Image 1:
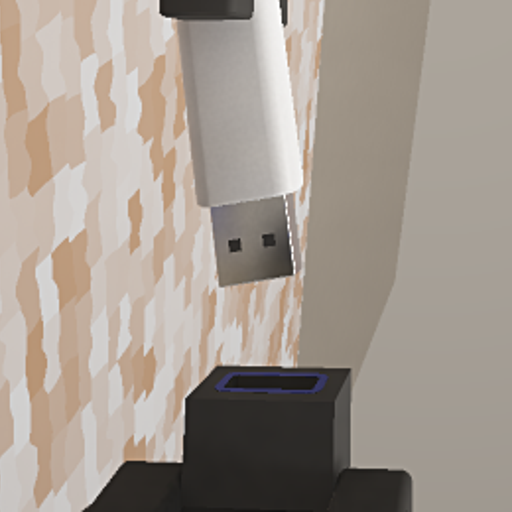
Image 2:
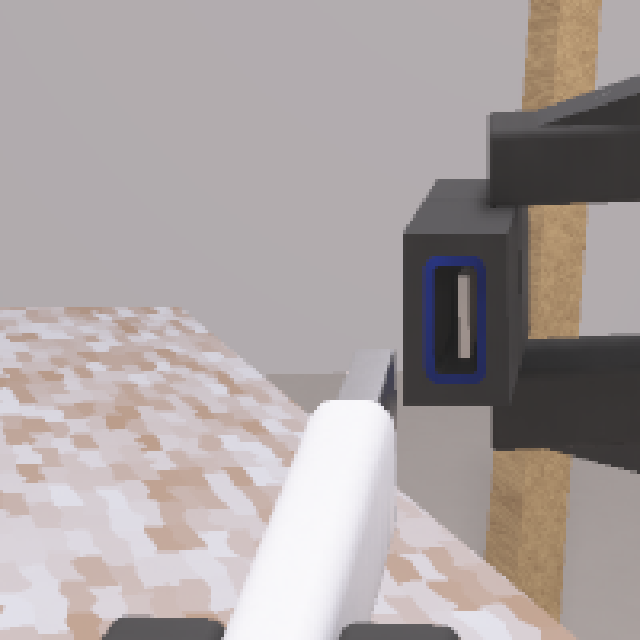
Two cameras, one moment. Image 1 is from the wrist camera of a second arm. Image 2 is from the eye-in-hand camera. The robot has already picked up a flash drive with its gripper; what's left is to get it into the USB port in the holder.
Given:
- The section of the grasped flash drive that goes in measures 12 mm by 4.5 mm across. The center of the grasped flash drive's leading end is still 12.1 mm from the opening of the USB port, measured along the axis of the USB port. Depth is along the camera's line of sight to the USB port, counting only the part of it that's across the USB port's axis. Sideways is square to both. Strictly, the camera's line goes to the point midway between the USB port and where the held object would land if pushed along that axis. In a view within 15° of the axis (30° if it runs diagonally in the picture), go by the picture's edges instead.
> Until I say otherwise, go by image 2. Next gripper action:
Tilt the flash drive's rear end 5 degrees left and 8 degrees toward the camera, pivoting on its tip. Move the flash drive 4 mm right and 7 mm toward the camera. Then slide it straight in.

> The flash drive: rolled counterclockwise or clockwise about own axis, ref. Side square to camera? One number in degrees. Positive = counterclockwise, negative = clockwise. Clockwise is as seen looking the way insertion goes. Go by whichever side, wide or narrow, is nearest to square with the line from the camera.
18
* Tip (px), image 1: (261, 278)
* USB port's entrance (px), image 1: (272, 382)
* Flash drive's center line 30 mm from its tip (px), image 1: (236, 80)
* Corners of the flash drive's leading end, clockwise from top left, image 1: (218, 288), (228, 280), (303, 268), (295, 276)
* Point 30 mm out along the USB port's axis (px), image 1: (279, 161)
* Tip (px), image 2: (376, 398)
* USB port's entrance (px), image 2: (455, 319)
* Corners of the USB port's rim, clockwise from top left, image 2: (433, 265), (476, 265), (477, 374), (434, 373)
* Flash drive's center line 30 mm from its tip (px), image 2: (310, 604)
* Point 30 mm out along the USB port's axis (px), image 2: (404, 438)
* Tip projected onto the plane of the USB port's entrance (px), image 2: (399, 353)
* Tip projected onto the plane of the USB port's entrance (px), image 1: (258, 365)
